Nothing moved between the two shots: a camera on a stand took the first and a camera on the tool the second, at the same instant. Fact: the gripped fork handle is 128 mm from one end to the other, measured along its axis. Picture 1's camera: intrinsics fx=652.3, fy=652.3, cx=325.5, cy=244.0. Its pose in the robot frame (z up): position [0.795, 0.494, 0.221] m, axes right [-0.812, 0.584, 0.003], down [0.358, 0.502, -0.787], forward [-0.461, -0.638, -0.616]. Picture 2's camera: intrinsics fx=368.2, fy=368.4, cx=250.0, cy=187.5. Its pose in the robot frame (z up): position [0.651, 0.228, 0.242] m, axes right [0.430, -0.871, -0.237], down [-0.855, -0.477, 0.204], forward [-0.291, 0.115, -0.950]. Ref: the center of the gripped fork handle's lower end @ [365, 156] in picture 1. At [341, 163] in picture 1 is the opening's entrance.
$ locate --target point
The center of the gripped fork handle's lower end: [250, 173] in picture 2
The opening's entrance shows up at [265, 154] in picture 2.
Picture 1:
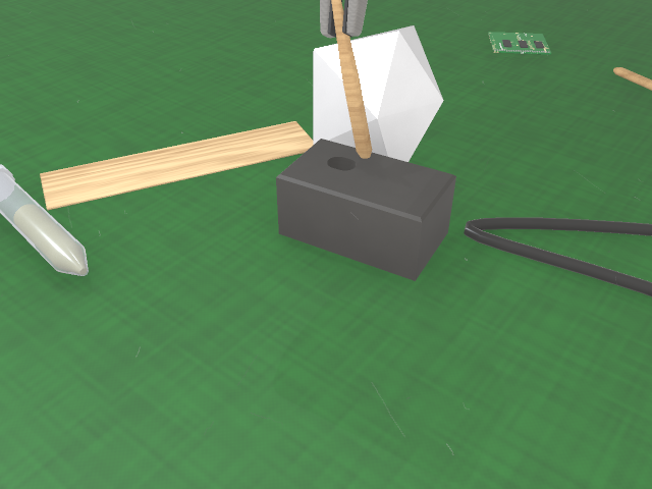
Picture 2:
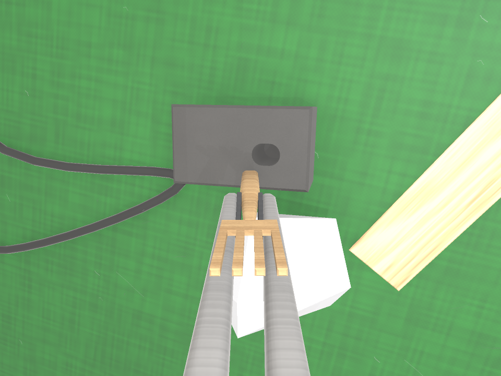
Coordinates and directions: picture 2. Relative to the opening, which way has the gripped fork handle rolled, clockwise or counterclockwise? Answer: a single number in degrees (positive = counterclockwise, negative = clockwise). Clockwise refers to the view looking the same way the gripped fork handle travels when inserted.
1
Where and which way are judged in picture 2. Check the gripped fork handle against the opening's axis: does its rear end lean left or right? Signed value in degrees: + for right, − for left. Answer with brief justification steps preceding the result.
Leading end at [250, 173]
50 mm back along its center line: [249, 194]
If it were straight, that would be at [223, 192]
The difference has a component of 25.5 px right
At about 2.17 px/mm, that's 25.5 / 2.17 = 11.8 mm
Its rear end leans asin(11.8 / 50) = 14° that way, so its leading end points left
So: 14
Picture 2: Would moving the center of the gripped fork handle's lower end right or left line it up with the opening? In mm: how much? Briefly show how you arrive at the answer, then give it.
Leading end at [250, 173], opening at [265, 154]
Gap along the axis ≈ 0.8 mm
Pushed straight in, it lands at [250, 173]
Its miss has a component of 15.2 px left
Scale that way ≈ 1.71 px/mm
Offset = 15.2 / 1.71 = 8.9 mm
So: 8.9 mm right
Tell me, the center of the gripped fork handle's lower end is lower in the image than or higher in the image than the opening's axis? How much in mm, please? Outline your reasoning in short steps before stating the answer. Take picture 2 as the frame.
Leading end at [250, 173], opening at [265, 154]
Gap along the axis ≈ 0.8 mm
Pushed straight in, it lands at [250, 173]
Its miss has a component of 19.3 px down in the image
Scale that way ≈ 1.74 px/mm
Offset = 19.3 / 1.74 = 11.1 mm
So: 11.1 mm lower
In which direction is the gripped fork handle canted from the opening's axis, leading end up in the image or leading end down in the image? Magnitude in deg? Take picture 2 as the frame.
1 deg up
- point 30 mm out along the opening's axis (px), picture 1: [342, 112]
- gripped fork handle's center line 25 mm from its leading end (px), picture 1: [357, 113]
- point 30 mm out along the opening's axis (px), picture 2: [253, 162]
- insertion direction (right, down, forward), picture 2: [0.24, -0.20, 0.95]
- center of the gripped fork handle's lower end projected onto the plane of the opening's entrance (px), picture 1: [365, 158]
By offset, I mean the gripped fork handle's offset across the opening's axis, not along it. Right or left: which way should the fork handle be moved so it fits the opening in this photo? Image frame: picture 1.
left
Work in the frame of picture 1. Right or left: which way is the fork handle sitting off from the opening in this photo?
right
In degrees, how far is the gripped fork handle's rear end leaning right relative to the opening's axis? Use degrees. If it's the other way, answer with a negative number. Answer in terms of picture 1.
-12
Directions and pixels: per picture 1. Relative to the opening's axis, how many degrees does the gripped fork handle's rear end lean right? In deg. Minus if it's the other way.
-12
